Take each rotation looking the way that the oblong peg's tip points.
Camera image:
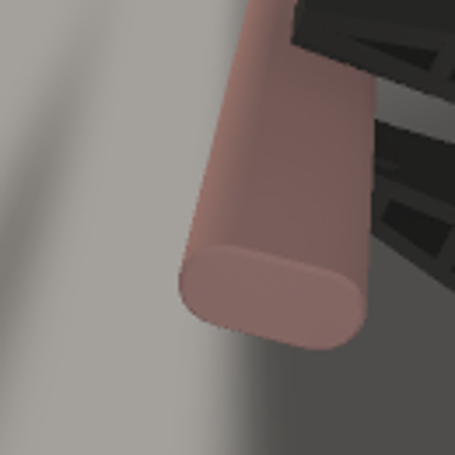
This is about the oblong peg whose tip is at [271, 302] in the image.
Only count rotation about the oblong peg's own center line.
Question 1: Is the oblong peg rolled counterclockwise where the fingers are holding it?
no
